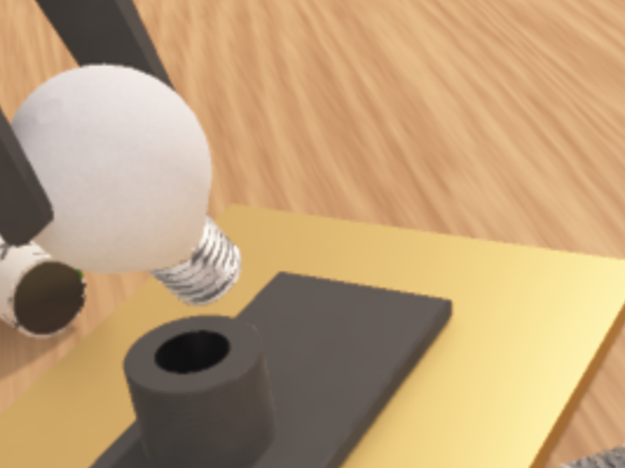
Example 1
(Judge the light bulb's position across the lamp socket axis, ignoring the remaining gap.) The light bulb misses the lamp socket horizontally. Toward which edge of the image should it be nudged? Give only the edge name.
left

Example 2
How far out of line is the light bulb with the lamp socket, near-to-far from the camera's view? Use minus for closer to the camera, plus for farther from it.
-11.7 mm

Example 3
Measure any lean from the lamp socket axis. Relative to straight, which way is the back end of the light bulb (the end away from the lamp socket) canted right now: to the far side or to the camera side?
Camera side

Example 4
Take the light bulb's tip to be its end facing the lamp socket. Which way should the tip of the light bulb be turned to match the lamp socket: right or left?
Left
